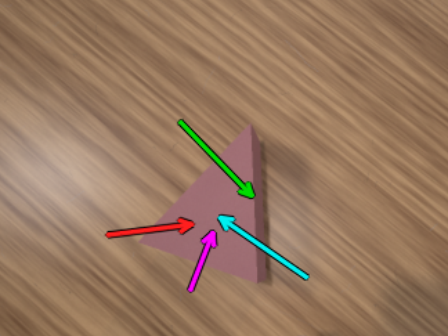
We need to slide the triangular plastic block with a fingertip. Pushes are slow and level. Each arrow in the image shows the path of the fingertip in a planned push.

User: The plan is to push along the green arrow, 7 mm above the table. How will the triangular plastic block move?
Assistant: It slides, and turns clockwise by about 50° (seen from above).
